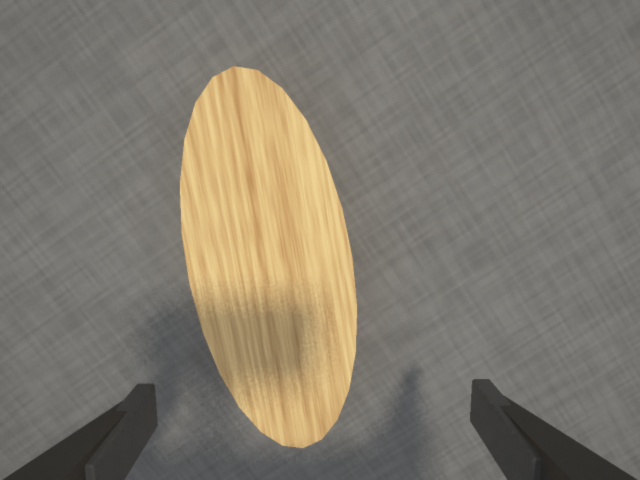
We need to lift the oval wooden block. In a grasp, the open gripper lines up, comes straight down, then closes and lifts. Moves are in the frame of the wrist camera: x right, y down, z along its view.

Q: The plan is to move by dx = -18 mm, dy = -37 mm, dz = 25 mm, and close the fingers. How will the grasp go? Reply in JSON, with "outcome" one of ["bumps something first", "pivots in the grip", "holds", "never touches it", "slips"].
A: {"outcome": "never touches it"}

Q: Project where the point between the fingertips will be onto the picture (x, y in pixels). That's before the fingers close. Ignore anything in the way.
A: (269, 284)

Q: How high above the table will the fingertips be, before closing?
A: 25 mm

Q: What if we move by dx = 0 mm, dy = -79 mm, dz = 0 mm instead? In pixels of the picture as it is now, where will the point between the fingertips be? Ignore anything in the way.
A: (314, 163)

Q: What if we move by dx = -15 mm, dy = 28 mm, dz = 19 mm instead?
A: (276, 457)

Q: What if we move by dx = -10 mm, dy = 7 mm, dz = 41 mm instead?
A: (291, 381)

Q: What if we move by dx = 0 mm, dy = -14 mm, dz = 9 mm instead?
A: (314, 352)
